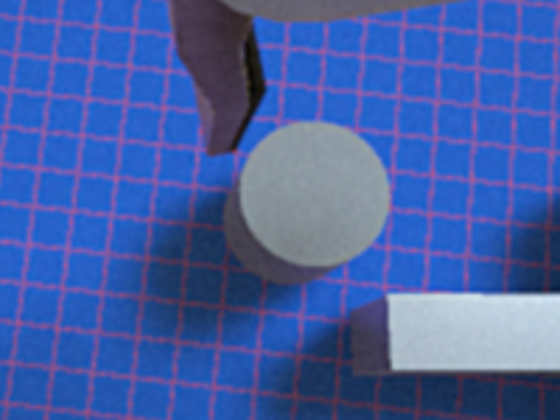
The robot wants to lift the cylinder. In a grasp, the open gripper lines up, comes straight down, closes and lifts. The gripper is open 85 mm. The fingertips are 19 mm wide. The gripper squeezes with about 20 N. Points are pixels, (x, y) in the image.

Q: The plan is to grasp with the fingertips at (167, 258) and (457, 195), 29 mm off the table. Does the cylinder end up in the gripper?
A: Yes.
